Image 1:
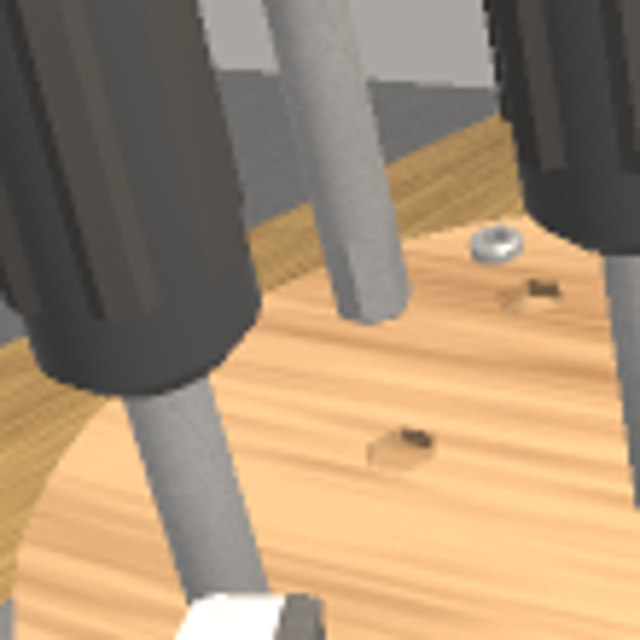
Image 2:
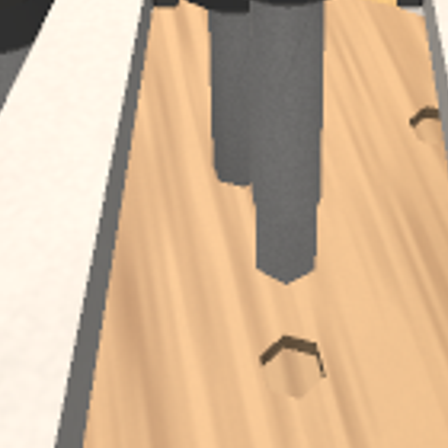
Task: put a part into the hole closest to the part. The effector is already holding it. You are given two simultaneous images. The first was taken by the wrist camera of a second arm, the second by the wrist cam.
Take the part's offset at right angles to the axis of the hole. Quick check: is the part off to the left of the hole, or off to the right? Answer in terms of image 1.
It's off to the right.
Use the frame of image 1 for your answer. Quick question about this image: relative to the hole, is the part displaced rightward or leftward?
It's displaced rightward.
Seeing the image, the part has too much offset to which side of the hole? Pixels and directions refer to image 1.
The right
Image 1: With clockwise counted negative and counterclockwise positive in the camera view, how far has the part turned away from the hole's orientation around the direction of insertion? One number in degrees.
-14°
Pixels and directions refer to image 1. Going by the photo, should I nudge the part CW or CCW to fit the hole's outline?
Nudge it 14° CCW.
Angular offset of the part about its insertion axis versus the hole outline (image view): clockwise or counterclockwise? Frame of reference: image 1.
clockwise
